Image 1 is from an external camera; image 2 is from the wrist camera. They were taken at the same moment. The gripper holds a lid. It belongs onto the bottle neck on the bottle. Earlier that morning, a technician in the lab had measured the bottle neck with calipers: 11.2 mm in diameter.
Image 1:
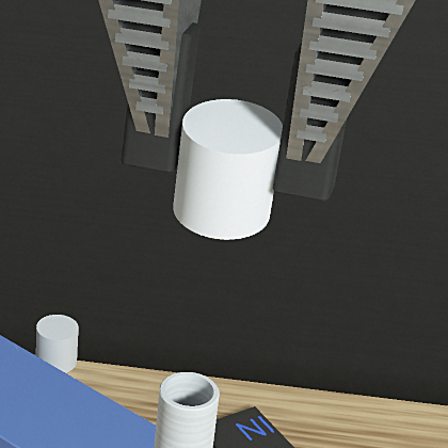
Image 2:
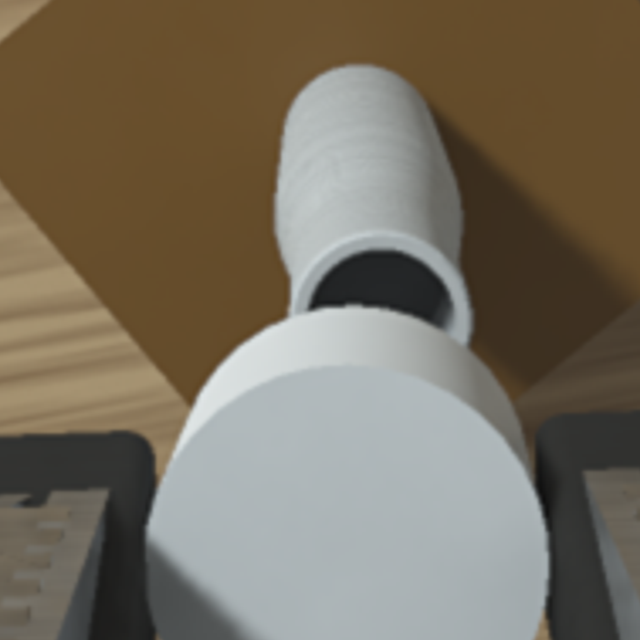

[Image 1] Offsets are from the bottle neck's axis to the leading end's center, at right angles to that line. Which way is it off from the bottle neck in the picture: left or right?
Right

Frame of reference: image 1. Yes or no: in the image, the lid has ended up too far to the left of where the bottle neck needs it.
No

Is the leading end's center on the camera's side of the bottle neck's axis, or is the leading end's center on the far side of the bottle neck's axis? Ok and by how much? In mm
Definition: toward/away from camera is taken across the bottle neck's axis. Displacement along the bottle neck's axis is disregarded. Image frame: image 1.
Camera's side, 0.2 mm

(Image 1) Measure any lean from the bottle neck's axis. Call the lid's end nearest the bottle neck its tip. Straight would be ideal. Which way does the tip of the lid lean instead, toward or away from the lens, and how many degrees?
Away from the lens, 2.2°

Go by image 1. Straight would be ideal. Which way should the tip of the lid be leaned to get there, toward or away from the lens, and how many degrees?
Toward the lens, 2.2°
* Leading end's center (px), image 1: x=221, y=211
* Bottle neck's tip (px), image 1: x=189, y=390
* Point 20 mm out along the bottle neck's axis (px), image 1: x=198, y=305
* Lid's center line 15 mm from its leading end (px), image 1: x=231, y=138
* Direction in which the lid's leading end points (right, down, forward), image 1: [0.00, 0.76, 0.65]
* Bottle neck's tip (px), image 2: x=381, y=322
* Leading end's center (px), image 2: x=353, y=480
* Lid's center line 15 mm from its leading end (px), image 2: x=347, y=551
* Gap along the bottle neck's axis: 40.7 mm
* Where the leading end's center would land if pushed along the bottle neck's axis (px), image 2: x=345, y=326
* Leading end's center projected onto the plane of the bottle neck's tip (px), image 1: x=200, y=392
